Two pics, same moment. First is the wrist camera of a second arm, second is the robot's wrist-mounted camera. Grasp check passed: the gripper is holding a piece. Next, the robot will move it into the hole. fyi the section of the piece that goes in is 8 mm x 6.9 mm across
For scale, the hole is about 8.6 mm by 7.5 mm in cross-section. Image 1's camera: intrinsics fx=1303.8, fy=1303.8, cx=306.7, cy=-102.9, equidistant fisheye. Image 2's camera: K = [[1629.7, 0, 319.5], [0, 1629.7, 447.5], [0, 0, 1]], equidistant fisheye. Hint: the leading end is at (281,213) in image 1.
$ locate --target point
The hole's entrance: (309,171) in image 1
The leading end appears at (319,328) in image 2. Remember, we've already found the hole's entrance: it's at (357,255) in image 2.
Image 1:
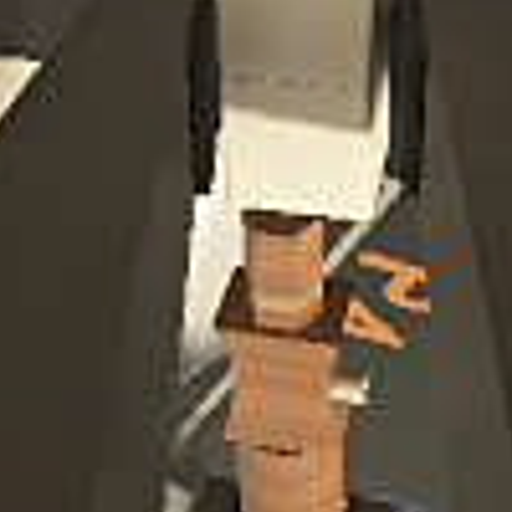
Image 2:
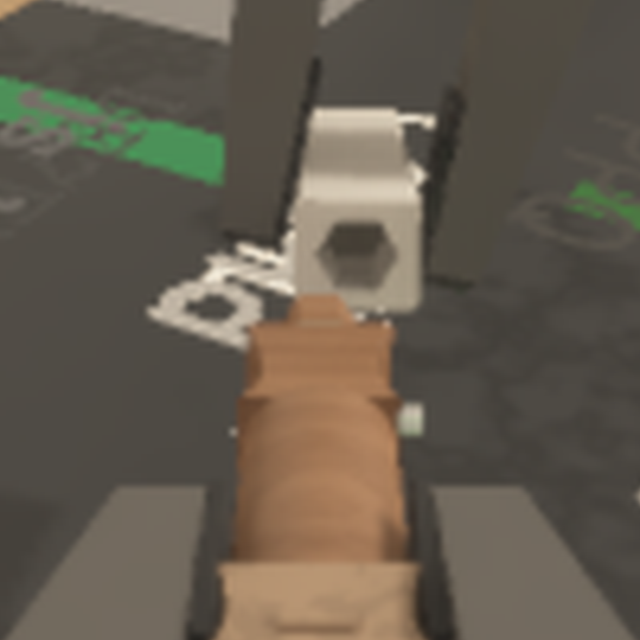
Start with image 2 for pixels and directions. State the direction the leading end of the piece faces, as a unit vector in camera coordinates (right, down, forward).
[0.00, -0.39, 0.92]
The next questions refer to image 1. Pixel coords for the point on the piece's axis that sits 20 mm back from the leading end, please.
(286,354)
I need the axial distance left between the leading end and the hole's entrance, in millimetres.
9.5
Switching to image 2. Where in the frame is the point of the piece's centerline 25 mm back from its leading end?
(319,426)
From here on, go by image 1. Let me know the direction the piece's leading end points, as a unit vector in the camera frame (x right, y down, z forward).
[-0.02, -0.89, -0.45]
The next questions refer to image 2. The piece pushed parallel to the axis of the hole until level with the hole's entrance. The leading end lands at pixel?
(319,298)
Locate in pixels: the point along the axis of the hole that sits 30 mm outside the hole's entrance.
(365,355)
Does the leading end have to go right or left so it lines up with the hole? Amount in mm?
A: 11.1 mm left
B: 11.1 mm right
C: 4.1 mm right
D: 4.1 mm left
C
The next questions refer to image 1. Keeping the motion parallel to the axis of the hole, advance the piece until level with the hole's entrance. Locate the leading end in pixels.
(278,135)
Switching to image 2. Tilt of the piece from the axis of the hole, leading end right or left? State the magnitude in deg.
0.0°
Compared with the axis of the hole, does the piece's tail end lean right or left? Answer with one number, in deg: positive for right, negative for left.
0.0
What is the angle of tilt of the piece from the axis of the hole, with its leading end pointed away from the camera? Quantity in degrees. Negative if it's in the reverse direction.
0.0
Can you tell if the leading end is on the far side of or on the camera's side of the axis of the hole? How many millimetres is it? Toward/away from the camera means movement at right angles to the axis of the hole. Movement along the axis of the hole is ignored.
4.5 mm to the far side
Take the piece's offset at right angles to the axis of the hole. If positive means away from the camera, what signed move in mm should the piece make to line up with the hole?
-4.5 mm
